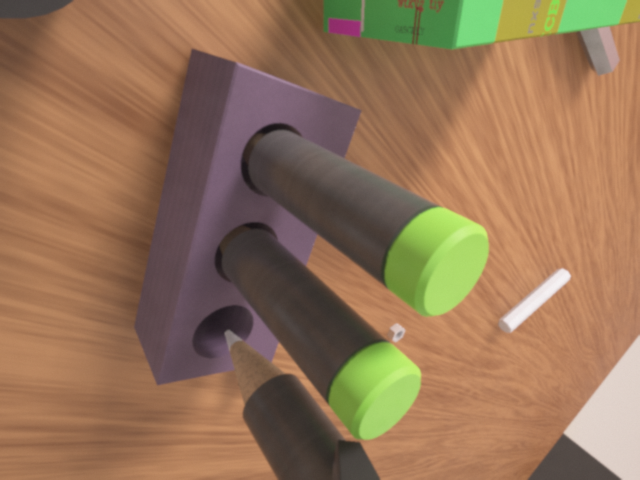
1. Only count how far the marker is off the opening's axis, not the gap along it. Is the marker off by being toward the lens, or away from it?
Away from the lens, 1 mm.

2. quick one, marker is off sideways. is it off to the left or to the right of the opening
to the right

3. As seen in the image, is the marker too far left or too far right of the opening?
Too far right
